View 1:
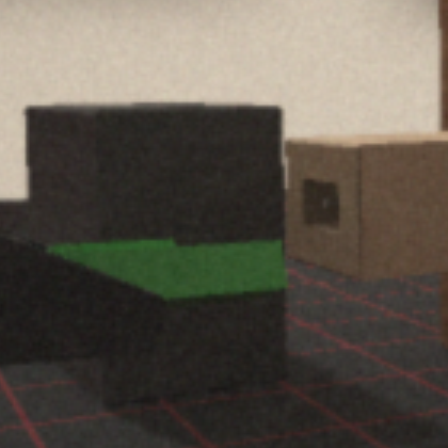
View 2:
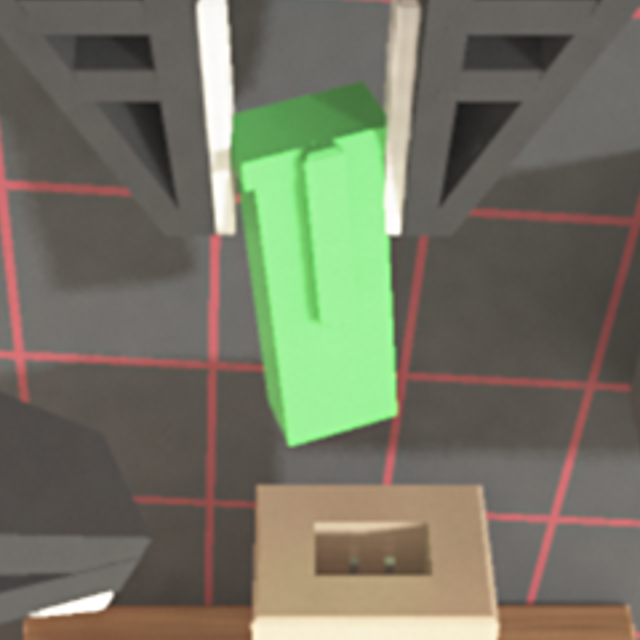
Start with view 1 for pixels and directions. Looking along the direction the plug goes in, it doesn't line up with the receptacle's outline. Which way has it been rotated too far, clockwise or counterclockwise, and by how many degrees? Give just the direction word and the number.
counterclockwise 18
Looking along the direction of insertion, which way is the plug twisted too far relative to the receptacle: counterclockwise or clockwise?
counterclockwise
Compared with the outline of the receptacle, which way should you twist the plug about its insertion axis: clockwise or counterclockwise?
Twist it clockwise.
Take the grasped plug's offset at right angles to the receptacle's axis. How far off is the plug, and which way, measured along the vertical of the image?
7.3 mm toward the bottom
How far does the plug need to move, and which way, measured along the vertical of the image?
7.3 mm toward the top
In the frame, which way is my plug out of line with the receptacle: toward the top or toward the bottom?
bottom
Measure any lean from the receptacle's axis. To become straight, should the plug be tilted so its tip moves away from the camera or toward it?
It should be tilted so its tip moves toward the camera.
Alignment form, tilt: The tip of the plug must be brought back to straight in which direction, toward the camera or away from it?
The tip must be brought back 5° toward the camera.
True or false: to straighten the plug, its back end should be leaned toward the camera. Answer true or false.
false
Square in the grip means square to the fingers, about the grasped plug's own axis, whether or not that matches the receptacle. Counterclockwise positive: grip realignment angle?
-18°
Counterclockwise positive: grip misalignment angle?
+18°
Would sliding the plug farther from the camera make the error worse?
No
